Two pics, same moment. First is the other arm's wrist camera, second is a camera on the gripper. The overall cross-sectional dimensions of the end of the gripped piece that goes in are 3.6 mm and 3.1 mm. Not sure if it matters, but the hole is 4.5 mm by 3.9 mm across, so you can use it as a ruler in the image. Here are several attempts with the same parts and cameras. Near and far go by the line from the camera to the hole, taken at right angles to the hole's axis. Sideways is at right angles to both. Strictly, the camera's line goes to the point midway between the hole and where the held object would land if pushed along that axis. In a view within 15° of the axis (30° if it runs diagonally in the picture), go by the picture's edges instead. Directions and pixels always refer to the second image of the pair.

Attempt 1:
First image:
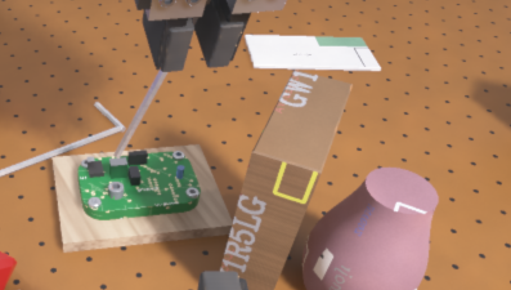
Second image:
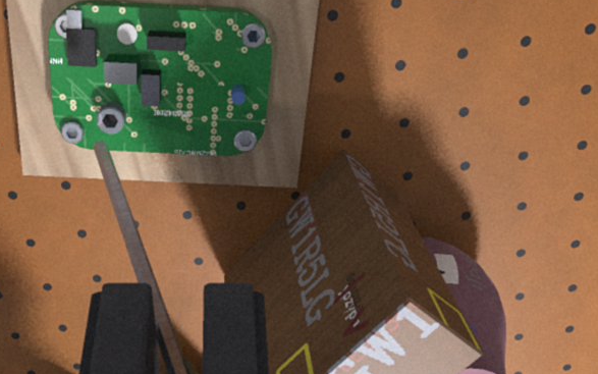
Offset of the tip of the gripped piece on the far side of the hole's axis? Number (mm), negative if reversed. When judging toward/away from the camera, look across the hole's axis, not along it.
0.0
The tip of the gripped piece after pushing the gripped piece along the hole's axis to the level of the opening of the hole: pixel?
(110, 121)
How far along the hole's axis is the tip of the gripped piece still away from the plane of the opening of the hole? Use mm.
18.7 mm

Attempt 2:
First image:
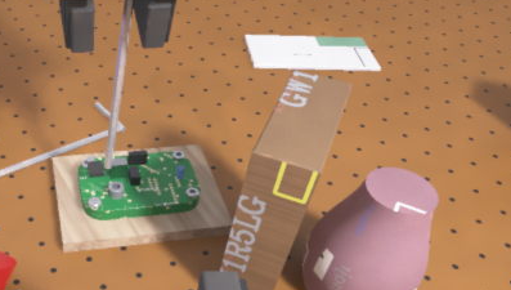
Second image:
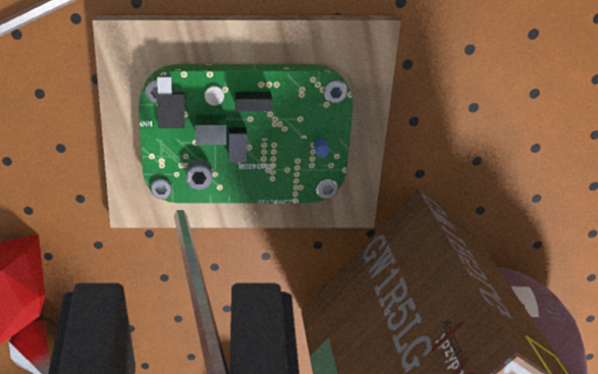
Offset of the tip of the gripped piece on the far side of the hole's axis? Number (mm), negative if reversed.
4.2
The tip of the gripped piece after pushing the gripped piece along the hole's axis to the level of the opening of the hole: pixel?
(182, 190)
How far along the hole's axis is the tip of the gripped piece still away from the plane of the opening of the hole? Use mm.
15.6 mm
